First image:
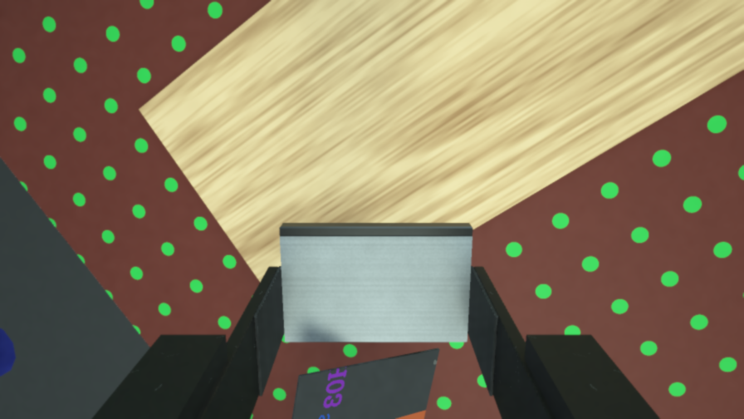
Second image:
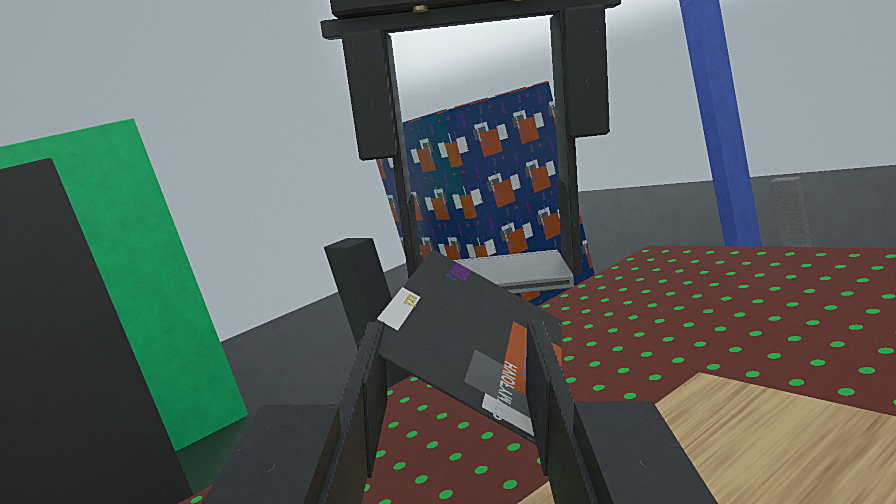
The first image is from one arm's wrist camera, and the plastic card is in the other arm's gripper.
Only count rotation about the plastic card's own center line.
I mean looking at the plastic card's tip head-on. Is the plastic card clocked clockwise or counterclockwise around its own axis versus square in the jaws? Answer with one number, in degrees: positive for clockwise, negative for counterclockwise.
-28
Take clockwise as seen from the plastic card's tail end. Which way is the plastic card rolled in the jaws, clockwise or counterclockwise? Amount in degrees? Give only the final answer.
clockwise, 28°
